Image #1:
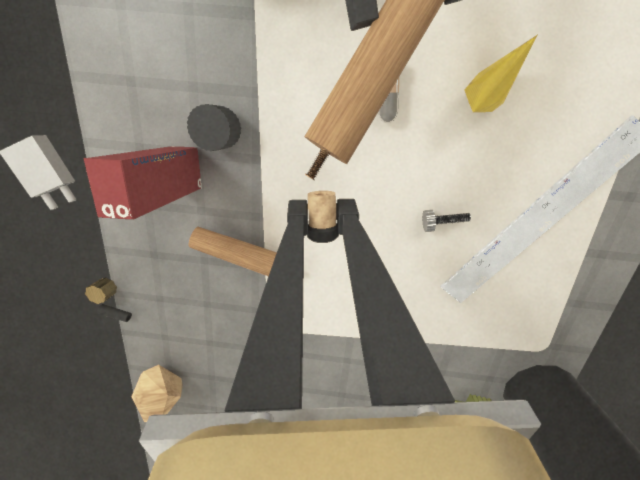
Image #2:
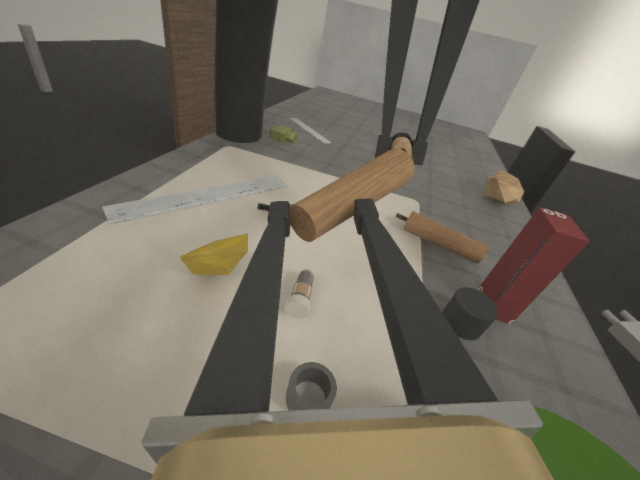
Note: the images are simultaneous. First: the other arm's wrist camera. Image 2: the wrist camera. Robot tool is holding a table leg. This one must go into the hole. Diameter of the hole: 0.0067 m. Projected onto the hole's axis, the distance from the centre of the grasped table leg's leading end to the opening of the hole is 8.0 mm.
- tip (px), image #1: [309, 177]
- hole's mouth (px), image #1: [321, 193]
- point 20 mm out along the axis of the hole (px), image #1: [320, 152]
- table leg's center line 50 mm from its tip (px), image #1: [366, 83]
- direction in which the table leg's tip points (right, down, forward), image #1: [-0.53, 0.83, 0.19]
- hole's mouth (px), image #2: [401, 153]
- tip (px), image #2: [410, 159]
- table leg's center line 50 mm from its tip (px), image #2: [365, 186]
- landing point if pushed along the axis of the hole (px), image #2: [409, 155]
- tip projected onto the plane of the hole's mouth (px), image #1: [310, 193]
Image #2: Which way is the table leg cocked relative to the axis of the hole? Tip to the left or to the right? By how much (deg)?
right, 34 deg
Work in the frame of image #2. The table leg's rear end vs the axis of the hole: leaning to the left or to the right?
left
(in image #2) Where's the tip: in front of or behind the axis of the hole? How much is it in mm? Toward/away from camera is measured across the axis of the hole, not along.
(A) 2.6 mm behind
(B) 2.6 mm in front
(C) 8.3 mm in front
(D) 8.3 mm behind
A
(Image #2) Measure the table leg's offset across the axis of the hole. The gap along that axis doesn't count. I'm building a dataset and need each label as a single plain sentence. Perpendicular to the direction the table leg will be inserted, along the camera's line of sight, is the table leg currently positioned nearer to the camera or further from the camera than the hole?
It is positioned further from the camera.
